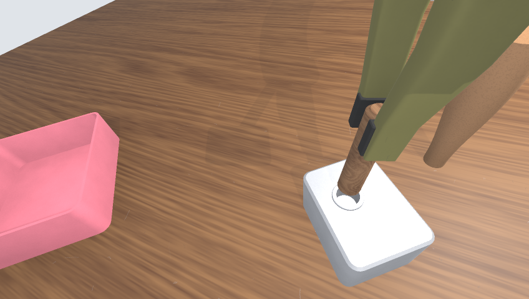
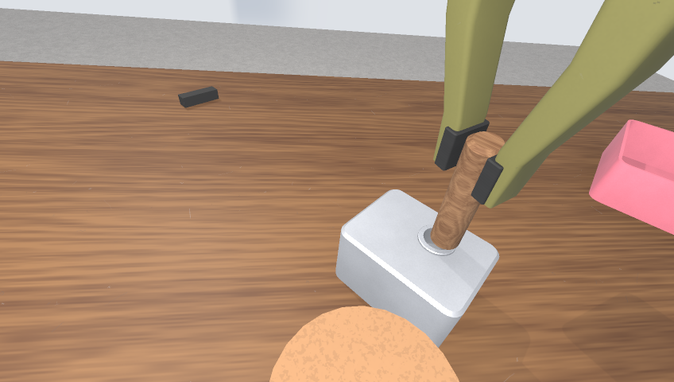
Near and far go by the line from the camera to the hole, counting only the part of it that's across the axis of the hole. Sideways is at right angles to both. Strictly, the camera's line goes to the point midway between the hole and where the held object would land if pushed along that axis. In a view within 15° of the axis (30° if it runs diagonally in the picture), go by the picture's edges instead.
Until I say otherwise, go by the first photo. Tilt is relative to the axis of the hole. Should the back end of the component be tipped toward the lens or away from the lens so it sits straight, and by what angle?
Toward the lens, 5.0°

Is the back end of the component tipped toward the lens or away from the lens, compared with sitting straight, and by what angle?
Away from the lens, 5.0°

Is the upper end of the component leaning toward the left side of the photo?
No

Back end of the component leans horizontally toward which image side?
Right

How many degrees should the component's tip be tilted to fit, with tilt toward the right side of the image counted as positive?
5.0°

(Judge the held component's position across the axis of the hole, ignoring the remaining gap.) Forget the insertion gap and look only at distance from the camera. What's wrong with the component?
Too far from the camera.

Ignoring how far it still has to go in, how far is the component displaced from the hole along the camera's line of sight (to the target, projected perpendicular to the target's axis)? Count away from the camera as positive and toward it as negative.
+3.8 mm

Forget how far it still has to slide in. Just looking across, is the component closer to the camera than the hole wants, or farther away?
farther away

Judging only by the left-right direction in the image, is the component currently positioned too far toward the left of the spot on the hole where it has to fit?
Yes
